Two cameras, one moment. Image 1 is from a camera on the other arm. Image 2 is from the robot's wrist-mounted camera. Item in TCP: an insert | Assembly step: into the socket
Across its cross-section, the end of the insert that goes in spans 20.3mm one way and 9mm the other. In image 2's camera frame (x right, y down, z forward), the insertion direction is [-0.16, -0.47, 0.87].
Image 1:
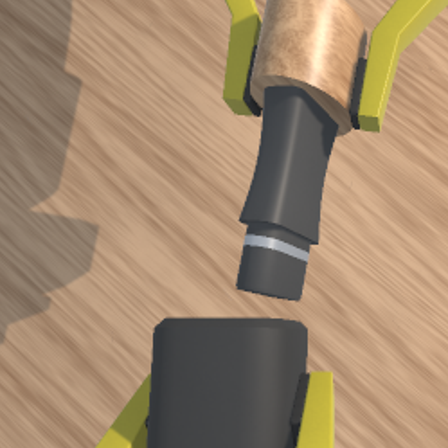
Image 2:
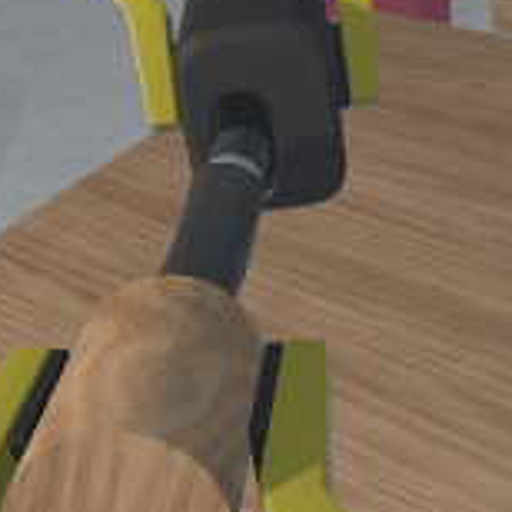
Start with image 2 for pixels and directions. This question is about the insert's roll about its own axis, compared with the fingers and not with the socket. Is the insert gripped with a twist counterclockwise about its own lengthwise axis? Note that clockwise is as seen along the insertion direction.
no
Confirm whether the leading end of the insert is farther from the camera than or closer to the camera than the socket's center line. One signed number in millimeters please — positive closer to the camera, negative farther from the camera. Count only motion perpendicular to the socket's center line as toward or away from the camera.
-2.5
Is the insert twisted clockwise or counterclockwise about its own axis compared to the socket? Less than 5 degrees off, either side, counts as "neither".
clockwise
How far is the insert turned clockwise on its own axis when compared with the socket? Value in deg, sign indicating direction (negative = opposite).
19
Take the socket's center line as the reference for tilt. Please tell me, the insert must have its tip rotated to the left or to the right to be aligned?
To the left.
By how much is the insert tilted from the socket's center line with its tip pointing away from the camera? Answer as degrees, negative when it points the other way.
-2
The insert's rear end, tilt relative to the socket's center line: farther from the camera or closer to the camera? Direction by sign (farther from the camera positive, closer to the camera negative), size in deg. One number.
2
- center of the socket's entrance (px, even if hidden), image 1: x=258, y=320
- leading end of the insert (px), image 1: x=269, y=295
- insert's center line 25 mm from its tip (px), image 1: x=288, y=194
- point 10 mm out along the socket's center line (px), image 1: x=260, y=277
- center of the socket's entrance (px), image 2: x=246, y=146
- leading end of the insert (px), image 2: x=236, y=176
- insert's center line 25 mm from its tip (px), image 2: x=206, y=267
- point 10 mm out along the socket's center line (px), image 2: x=245, y=176
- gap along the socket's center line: 5.9 mm
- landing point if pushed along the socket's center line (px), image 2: x=237, y=159
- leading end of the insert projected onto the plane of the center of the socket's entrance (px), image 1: x=268, y=320
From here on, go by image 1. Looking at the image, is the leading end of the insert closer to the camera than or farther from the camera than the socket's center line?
farther
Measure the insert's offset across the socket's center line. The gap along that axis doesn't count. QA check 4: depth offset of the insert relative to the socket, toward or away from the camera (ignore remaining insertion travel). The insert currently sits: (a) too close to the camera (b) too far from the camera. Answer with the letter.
b
